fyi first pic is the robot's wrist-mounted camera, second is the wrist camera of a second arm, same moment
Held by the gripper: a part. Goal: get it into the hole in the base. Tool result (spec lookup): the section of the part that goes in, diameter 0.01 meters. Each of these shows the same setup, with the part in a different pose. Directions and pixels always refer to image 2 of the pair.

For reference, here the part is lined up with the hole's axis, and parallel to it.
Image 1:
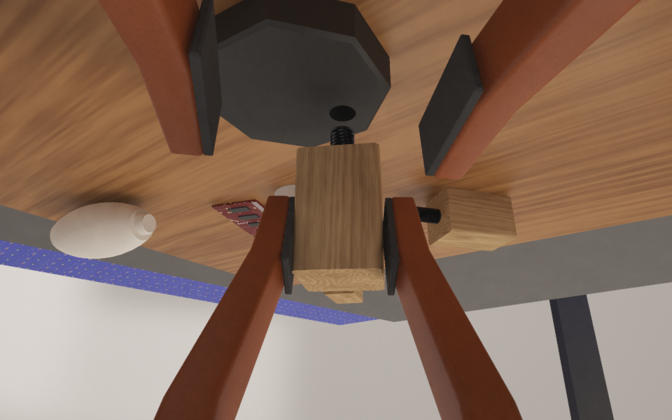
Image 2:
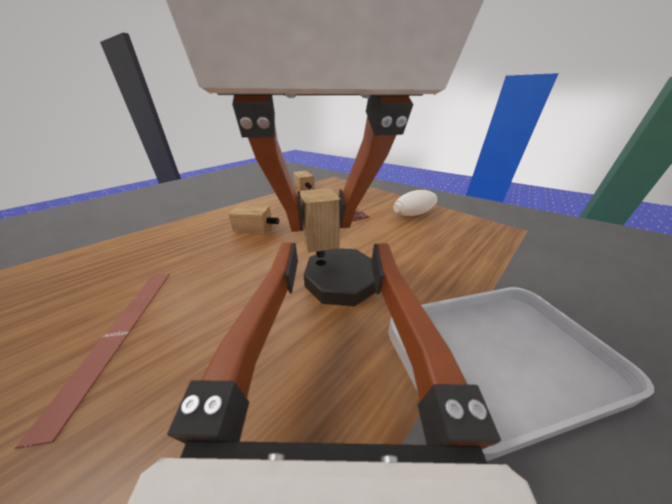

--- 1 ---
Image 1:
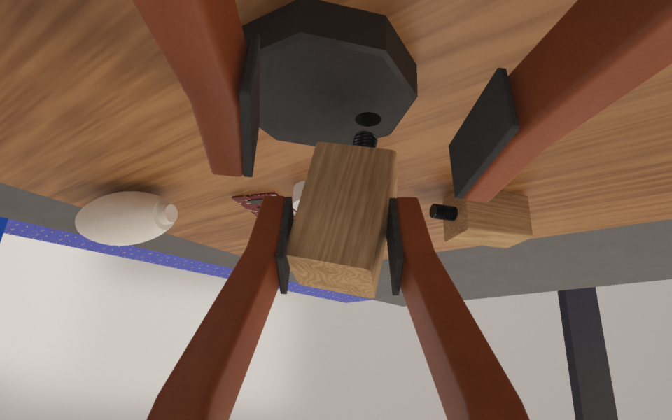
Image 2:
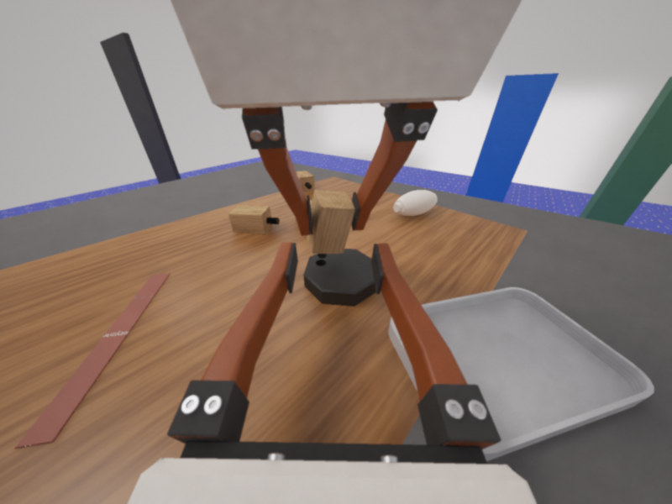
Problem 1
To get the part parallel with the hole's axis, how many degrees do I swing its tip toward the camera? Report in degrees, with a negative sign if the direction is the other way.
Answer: +6

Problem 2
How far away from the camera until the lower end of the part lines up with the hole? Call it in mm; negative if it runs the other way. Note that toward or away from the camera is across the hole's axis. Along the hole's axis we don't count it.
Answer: +1

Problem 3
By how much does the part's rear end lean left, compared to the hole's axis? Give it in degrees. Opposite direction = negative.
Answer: -11
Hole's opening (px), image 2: [320, 262]
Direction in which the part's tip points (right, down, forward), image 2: [-0.20, 0.77, 0.61]
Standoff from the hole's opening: 10 mm

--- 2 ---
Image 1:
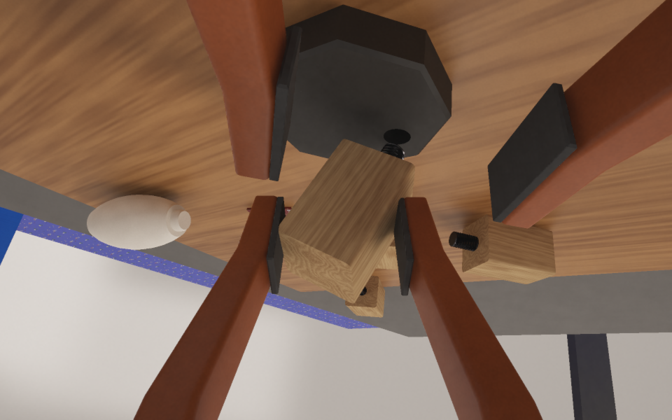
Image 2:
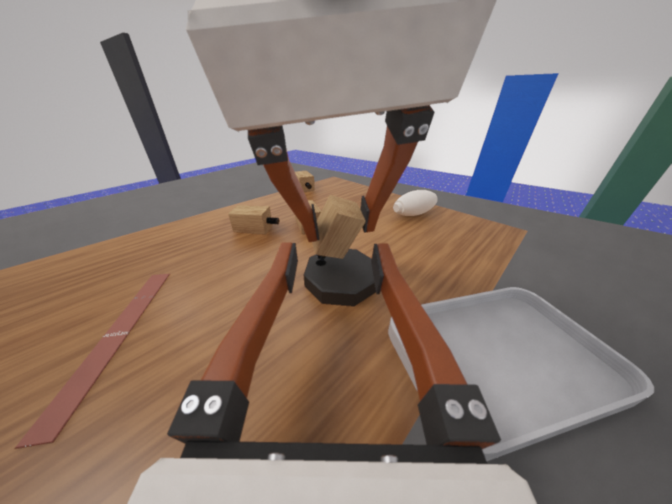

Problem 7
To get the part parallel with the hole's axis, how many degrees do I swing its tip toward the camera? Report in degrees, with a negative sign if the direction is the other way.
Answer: +7

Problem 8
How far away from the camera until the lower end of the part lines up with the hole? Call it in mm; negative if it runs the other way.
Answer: -5

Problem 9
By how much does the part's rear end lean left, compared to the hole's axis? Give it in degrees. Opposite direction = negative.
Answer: -24
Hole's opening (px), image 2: [320, 262]
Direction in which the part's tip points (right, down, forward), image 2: [-0.41, 0.71, 0.57]
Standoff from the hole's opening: 4 mm
